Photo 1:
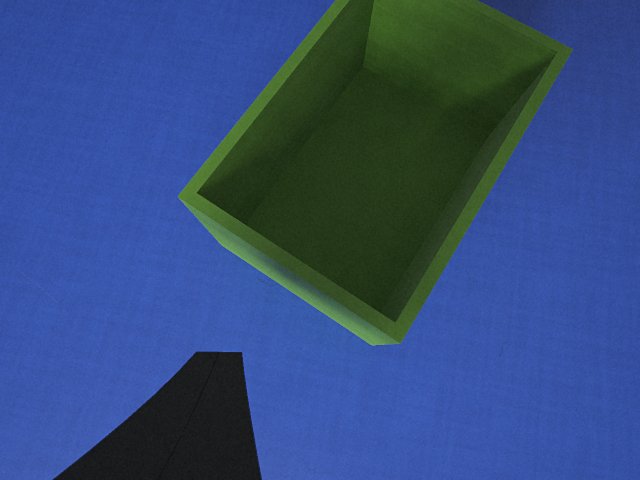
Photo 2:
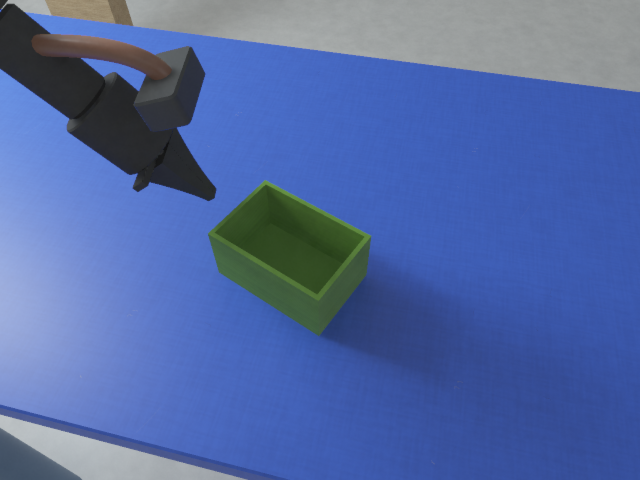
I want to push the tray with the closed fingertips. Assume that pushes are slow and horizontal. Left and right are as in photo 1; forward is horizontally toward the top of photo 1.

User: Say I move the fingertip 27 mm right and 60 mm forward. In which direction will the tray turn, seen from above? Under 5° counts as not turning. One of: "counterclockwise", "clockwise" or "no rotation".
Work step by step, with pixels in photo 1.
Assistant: The push goes from (220, 359) to (318, 162).
In photo 1, it goes mostly up.
The center of mass is at (372, 166). Projected to the push's height, it's at (383, 129).
The push's line passes left of the center of mass.
Pushing up, left of the center of mass, turns it clockwise.
Answer: clockwise
